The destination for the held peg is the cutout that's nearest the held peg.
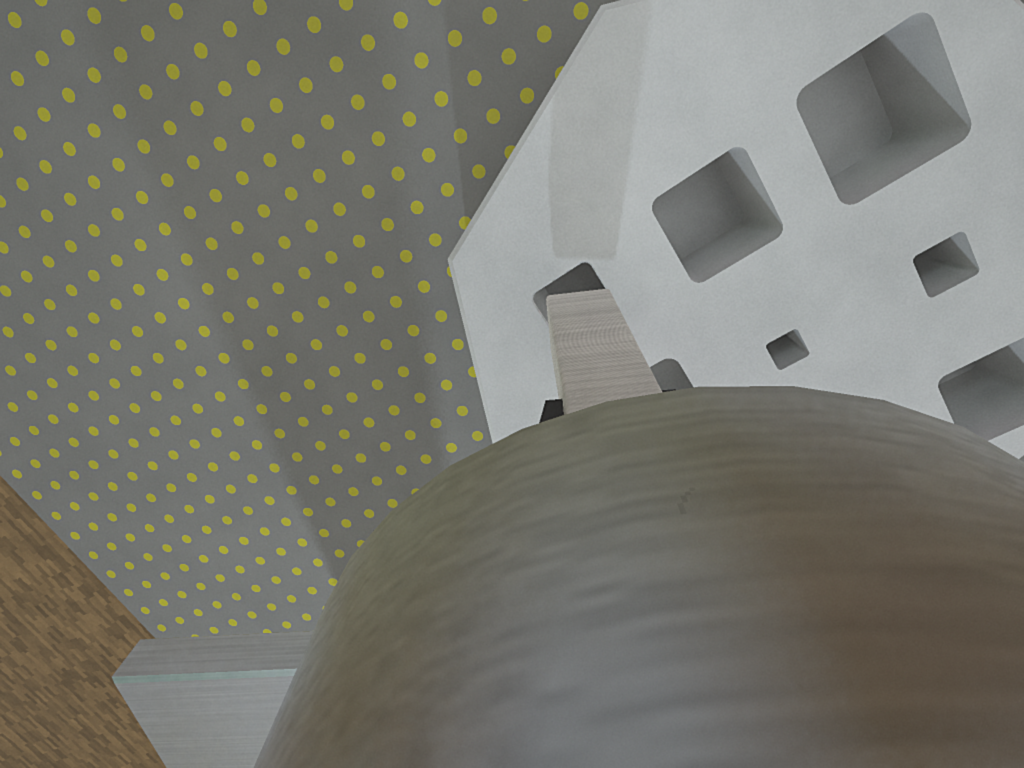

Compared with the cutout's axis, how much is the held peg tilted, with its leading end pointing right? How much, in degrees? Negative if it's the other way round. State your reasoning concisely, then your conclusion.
Leading end at (579, 321)
30 mm back along its center line: (592, 361)
If it were straight, that would be at (583, 351)
The difference has a component of 9.4 px right
At about 3.76 px/mm, that's 9.4 / 3.76 = 2.5 mm
Its rear end leans asin(2.5 / 30) = 5° that way, so its leading end points left
=> -5
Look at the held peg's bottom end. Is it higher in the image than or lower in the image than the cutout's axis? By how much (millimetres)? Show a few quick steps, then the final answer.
Leading end at (579, 321), cutout at (576, 306)
Gap along the axis ≈ 14.7 mm
Pushed straight in, it lands at (578, 309)
Its miss has a component of 3.4 px down in the image
Scale that way ≈ 2.87 px/mm
Offset = 3.4 / 2.87 = 1.2 mm
=> 1.2 mm lower
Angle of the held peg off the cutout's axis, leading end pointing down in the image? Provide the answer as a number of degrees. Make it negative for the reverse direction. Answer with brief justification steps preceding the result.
Leading end at (579, 321)
30 mm back along its center line: (592, 361)
If it were straight, that would be at (583, 351)
The difference has a component of 9.8 px down in the image
At about 3.53 px/mm, that's 9.8 / 3.53 = 2.8 mm
Its rear end leans asin(2.8 / 30) = 5° that way, so its leading end points up in the image
=> -5
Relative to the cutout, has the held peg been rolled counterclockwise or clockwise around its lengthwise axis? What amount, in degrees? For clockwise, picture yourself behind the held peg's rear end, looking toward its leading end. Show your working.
Across its leading end, its midline runs from (551, 324) to (608, 318)
Matched to the cutout, that would run from (555, 336) to (604, 305)
So it's rolled about 28° clockwise
=> 28 degrees clockwise
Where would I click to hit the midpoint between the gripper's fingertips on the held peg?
(609, 409)
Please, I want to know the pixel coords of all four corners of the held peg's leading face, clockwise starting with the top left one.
(548, 297), (607, 290), (609, 344), (553, 350)
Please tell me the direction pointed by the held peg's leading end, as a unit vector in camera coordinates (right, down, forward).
[0.00, -0.46, 0.89]
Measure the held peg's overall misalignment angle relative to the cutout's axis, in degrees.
7
